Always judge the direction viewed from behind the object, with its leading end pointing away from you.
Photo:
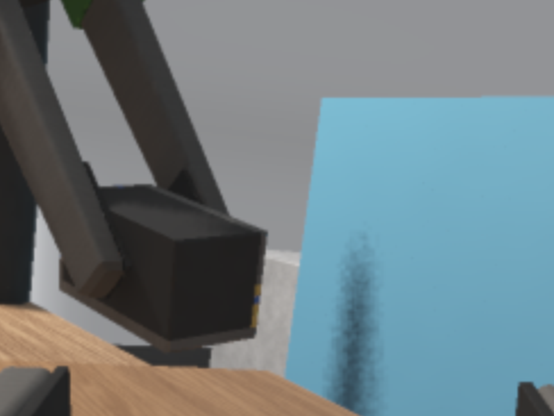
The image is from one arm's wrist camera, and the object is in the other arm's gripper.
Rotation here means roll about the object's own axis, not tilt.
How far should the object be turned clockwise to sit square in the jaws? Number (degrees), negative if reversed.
-5.4

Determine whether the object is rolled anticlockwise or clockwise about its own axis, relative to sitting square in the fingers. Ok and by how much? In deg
Clockwise, 5.4°
